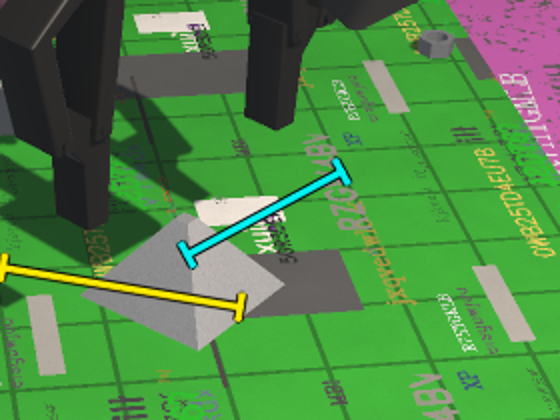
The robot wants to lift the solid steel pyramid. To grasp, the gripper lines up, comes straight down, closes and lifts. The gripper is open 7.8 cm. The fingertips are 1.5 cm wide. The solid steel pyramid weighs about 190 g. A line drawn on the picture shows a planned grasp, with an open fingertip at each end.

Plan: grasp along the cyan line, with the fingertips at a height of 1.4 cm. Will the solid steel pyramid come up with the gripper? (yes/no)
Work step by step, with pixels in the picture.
Open fingertips: [187, 254] and [341, 171]
Way in: a finger hits the solid steel pyramid at [174, 219].
Answer: no
